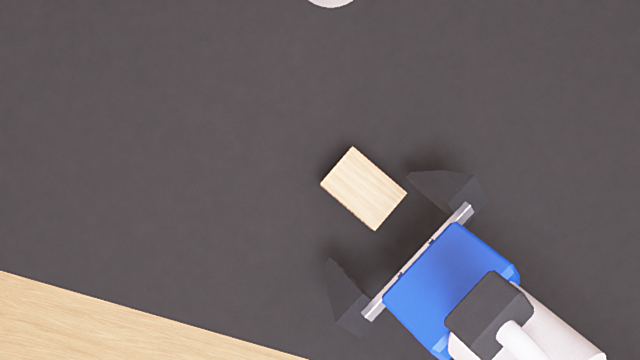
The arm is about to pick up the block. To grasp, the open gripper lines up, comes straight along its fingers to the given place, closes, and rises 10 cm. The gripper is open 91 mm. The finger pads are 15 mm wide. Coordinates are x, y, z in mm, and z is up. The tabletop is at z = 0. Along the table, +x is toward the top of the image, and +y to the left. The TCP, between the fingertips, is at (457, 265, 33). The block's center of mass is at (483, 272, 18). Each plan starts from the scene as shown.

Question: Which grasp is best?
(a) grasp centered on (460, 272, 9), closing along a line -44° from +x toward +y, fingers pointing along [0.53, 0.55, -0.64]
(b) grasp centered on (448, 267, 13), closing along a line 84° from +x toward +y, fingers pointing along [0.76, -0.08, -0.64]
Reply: (a)

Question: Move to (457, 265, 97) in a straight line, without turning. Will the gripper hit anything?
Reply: No.

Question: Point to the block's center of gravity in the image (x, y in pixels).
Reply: (362, 189)

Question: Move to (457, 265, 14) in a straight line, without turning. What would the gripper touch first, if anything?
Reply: Nothing

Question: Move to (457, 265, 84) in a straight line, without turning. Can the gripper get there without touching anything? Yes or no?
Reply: Yes

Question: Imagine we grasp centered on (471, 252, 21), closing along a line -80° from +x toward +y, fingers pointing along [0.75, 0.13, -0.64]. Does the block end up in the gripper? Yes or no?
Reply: No

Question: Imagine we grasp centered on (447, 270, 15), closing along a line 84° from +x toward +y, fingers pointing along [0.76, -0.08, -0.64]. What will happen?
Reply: A finger catches its edge, and pushes it aside.

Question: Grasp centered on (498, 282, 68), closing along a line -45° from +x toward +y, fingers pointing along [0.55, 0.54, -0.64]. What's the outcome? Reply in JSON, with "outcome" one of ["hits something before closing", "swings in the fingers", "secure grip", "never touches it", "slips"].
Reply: {"outcome": "never touches it"}

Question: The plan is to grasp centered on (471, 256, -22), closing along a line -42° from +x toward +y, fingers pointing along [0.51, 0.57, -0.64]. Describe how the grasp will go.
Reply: A finger hits the table on the way in.

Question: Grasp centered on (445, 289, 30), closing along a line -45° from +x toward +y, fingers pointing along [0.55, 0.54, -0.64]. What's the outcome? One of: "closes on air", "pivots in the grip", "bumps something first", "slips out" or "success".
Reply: bumps something first

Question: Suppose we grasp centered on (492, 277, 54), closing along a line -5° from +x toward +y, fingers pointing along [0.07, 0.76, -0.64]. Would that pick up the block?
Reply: No.
